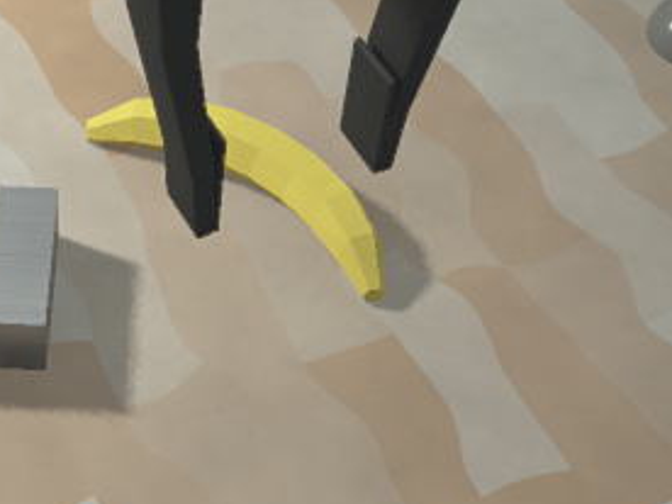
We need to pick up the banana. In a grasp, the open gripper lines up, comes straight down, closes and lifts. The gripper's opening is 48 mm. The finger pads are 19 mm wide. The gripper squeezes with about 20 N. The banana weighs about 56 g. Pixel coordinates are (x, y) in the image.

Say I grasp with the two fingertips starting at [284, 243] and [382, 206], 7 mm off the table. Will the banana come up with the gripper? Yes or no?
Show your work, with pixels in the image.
Way in: clear.
The fingers overlap it by 16 mm from their tips.
Width at the pads: 27 mm
Once gripped, the pads press on it about 5° from head-on.
Weight: about 56 g
Center of mass: [256, 168], 42 mm horizontally from the middle of where it's gripped
The pads can hold that.
Answer: Yes
